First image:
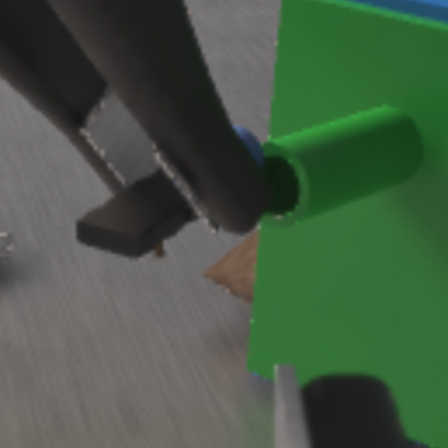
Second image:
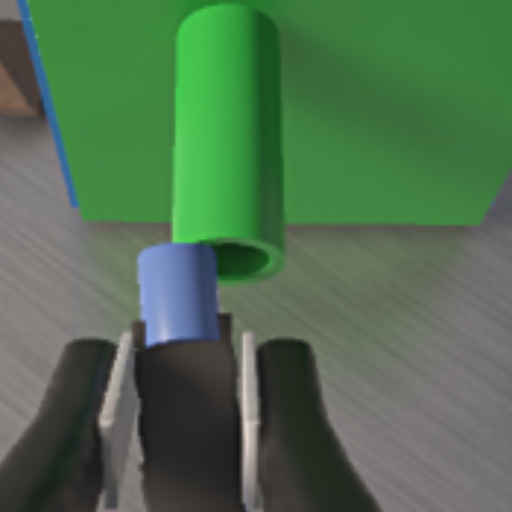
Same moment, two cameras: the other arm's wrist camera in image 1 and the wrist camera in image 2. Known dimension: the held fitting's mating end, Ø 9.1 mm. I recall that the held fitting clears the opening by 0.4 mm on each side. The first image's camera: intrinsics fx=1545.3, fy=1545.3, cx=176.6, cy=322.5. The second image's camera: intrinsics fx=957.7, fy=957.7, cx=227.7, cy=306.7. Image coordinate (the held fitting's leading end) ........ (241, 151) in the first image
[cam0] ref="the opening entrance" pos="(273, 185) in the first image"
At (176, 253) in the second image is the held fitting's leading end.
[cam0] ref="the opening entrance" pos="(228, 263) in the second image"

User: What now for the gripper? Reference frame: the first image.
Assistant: Tilt the held fitting's tail end 10° up in the image, pivoting on its tip. Move the held fitting 6.8 mm down in the image and 3.4 mm toward the camera. Then guide it straight in.
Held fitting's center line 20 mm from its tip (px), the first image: (168, 199)
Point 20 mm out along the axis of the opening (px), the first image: (192, 213)
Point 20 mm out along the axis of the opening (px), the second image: (229, 422)
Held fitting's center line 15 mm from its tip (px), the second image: (186, 380)
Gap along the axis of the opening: 0.9 mm
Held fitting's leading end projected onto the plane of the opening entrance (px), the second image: (176, 246)
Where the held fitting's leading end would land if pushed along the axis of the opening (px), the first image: (244, 150)
